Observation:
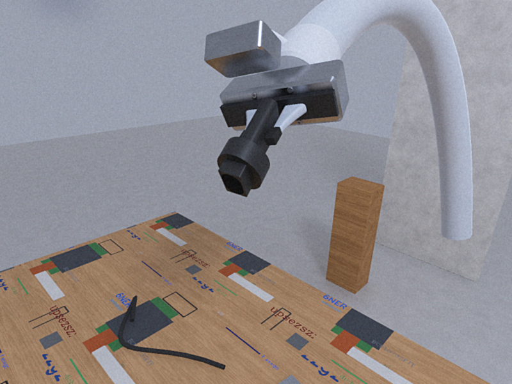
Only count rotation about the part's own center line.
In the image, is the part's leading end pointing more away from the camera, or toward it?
Toward
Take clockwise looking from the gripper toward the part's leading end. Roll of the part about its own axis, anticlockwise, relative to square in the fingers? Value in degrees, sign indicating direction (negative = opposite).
15.8
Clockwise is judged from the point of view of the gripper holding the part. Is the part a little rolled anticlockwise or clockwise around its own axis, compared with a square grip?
Anticlockwise
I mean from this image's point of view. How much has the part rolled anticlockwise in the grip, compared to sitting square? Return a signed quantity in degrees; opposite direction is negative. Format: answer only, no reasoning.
-15.8
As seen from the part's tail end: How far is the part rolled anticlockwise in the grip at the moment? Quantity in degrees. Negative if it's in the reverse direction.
15.8
